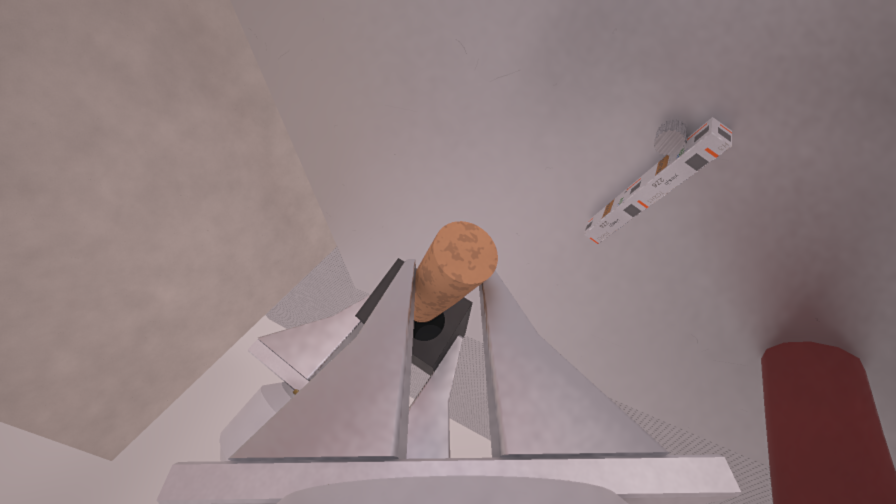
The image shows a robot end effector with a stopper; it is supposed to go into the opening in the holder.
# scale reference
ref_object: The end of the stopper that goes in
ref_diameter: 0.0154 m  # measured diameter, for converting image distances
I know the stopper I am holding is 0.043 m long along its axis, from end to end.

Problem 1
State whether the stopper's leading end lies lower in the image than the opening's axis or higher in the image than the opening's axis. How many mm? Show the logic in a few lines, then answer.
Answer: Leading end at x=421, y=303, opening at x=424, y=320
Gap along the axis ≈ 17.9 mm
Pushed straight in, it lands at x=424, y=315
Its miss has a component of 4.7 px up in the image
Scale that way ≈ 2.53 px/mm
Offset = 4.7 / 2.53 = 1.9 mm
Answer: 1.9 mm higher
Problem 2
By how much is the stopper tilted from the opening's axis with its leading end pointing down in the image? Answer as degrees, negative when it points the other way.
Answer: 1
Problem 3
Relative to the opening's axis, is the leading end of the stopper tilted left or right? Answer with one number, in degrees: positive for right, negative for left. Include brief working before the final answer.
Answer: Leading end at x=421, y=303
30 mm back along its center line: x=448, y=271
If it were straight, that would be at x=413, y=271
The difference has a component of 35.2 px right
At about 3.74 px/mm, that's 35.2 / 3.74 = 9.4 mm
Its back end leans asin(9.4 / 30) = 18° that way, so its leading end points left
Answer: -18
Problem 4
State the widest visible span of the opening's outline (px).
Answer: 41
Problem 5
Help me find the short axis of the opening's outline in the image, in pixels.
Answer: 40
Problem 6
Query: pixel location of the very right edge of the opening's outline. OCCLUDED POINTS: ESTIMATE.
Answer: x=445, y=320
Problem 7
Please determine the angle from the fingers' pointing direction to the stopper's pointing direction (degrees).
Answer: 74
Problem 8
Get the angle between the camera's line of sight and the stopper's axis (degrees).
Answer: 22
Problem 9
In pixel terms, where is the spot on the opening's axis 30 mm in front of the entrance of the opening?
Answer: x=418, y=297
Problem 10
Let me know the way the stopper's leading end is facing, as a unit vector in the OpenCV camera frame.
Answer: [-0.31, 0.41, 0.86]
